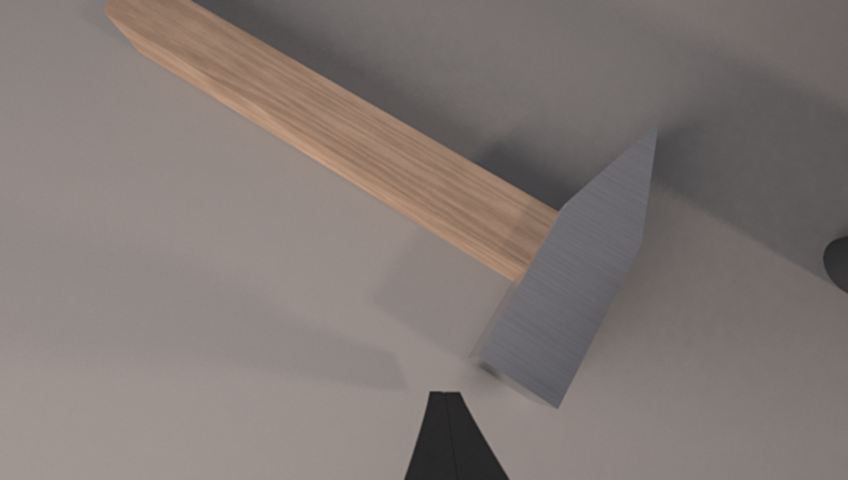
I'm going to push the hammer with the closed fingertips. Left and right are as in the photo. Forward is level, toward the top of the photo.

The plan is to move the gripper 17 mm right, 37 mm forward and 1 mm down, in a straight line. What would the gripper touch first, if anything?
The hammer

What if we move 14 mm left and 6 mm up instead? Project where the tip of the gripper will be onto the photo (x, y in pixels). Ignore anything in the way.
[404, 406]
